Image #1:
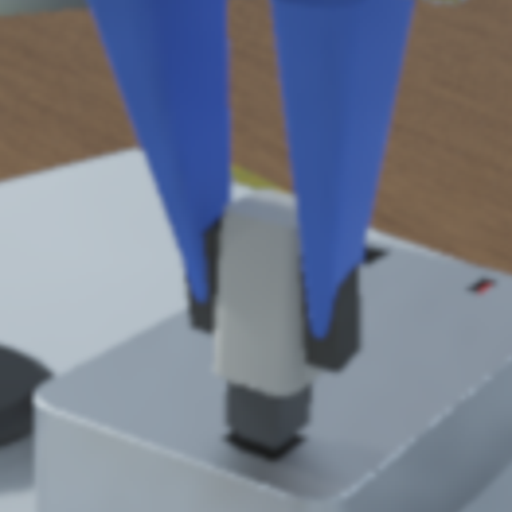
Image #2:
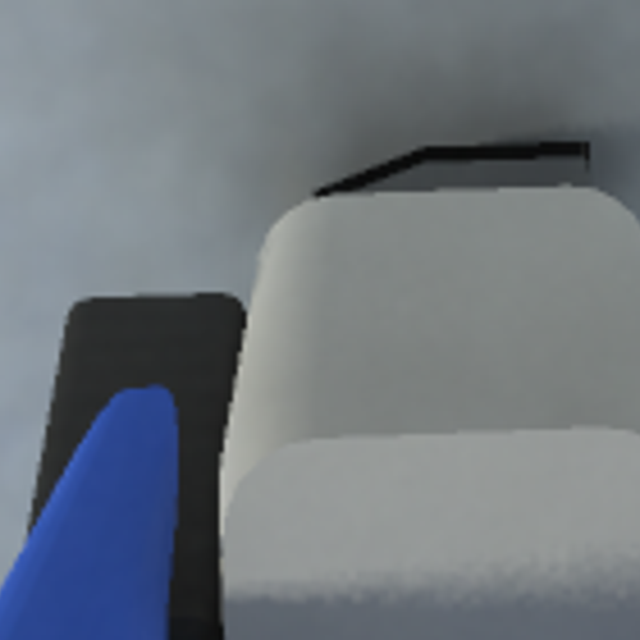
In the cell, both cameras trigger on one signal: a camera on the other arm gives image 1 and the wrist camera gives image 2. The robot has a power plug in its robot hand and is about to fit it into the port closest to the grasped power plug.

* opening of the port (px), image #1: [262, 440]
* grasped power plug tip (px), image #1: [264, 427]
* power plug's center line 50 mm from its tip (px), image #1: [280, 213]
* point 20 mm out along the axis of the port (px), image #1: [268, 359]
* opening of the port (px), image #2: [454, 279]
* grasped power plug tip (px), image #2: [455, 289]
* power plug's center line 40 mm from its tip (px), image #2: [462, 546]
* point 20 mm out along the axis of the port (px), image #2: [457, 389]
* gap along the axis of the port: 3.2 mm
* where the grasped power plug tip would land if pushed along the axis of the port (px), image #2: [454, 273]
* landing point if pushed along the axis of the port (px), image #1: [263, 439]

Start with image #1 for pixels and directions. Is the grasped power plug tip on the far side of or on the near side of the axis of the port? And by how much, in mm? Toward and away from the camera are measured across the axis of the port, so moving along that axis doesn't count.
far side, 0.3 mm
